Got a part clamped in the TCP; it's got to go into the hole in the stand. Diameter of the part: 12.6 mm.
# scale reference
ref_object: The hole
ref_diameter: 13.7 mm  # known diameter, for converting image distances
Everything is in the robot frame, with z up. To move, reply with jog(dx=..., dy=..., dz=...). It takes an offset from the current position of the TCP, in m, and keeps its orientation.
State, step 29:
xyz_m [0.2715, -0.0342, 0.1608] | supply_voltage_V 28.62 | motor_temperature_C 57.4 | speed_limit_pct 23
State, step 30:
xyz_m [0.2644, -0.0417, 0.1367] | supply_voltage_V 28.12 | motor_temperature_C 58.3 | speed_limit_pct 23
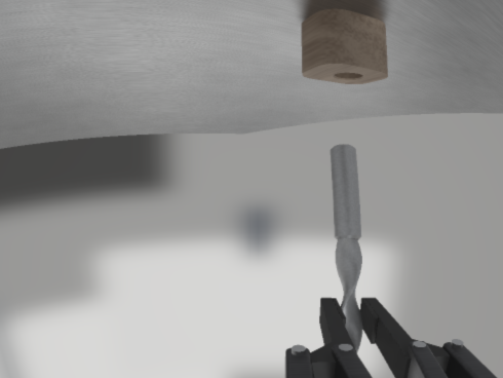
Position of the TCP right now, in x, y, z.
[0.2644, -0.0417, 0.1367]
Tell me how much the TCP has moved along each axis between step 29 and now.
[-0.0071, -0.0075, -0.0241]
